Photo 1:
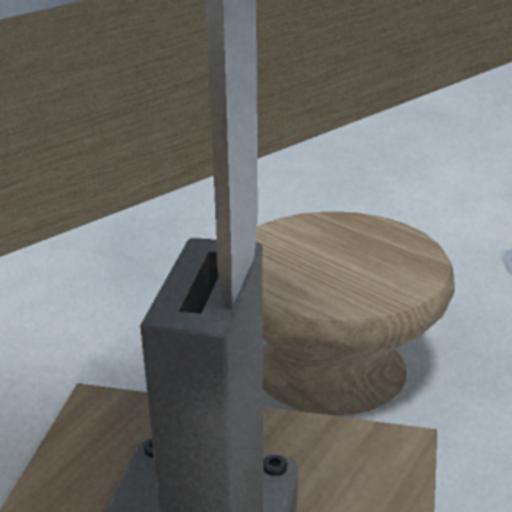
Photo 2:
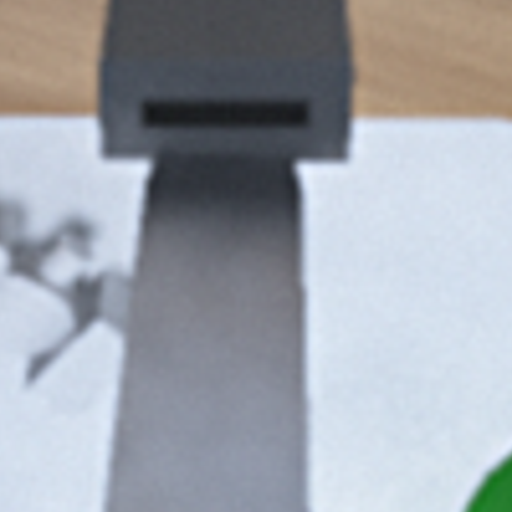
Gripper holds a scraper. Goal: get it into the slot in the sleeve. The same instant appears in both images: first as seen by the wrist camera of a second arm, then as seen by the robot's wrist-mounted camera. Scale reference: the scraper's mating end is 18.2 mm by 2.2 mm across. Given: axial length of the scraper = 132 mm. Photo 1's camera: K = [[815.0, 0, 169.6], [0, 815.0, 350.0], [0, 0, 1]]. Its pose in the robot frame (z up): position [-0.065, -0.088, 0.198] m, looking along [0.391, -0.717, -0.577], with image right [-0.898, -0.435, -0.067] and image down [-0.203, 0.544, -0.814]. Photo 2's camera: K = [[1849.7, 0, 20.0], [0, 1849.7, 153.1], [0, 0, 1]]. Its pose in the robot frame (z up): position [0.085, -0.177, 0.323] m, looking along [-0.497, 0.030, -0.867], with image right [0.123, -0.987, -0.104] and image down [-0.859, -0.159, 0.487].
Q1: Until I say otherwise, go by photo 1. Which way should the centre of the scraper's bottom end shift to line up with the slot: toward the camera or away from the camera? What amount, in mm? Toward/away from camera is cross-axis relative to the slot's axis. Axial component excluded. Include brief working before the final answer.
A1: Photo 1: tip at (239, 282), slot at (205, 280)
Photo 2: tip at (224, 158), slot at (224, 113)
Let g be the gap along the axis, d the offset away from photo 1's camera, and s the offset to the right in photo 1
s ≈ 5.6 mm
In photo 1 it looks -0.5 mm out along the axis: 0.86 g + 0.51 d - 0.01 s = -0.5
In photo 2 it looks 0.1 mm across the axis (right is positive): 0.97 d + 0.25 s = 0.1
Solving: g = 0.3 mm, d = -1.3 mm
=> away, 1.3 mm
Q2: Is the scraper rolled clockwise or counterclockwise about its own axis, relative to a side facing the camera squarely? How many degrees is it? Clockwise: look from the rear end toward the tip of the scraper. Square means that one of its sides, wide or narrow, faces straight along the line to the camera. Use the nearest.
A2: clockwise, 14°
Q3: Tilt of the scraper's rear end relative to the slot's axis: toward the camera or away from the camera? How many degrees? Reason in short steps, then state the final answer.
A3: Tip at (239, 282)
30 mm back along its center line: (235, 100)
If it were straight, that would be at (236, 99)
The difference has a component of 1.1 px toward the camera
At about 2.34 px/mm, that's 1.1 / 2.34 = 0.5 mm
Its rear end leans asin(0.5 / 30) = 1° that way, so its tip points away from the camera
=> toward, 1°
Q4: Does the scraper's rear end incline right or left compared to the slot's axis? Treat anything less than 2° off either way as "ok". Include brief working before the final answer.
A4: Tip at (239, 282)
30 mm back along its center line: (235, 100)
If it were straight, that would be at (236, 99)
The difference has a component of 1.1 px left
At about 7.1 px/mm, that's 1.1 / 7.1 = 0.2 mm
Its rear end leans asin(0.2 / 30) = 0° that way
=> ok
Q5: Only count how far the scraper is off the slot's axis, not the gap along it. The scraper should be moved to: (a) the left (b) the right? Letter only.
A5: a
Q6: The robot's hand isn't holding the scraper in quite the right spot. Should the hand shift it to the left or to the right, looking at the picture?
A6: It should shift it to the left.
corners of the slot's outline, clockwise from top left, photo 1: (208, 251), (229, 253), (201, 314), (178, 311)
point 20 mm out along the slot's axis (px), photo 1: (199, 166)
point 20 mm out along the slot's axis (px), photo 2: (223, 200)
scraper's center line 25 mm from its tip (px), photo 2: (218, 271)
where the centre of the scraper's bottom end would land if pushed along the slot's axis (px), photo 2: (224, 156)
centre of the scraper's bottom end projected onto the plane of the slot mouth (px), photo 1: (239, 283)
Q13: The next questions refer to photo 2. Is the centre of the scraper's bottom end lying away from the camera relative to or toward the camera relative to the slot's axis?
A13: away
